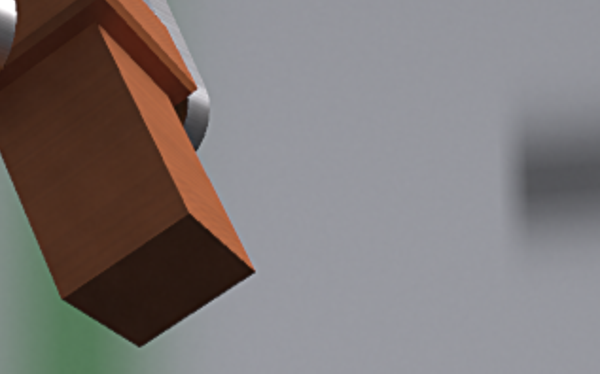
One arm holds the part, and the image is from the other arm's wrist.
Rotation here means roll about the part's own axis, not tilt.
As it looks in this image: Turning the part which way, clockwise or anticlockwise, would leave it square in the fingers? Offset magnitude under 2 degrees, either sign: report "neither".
Anticlockwise

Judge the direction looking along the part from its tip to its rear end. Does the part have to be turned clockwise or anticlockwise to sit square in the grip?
Anticlockwise
